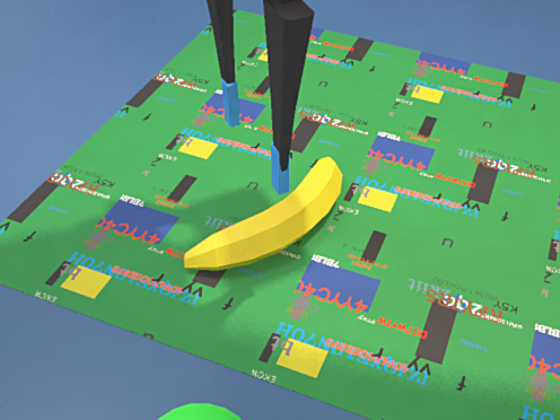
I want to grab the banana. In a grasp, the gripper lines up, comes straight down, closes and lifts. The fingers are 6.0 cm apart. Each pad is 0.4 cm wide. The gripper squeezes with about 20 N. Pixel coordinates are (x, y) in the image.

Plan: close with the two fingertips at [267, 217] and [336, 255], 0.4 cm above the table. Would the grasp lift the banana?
Yes.
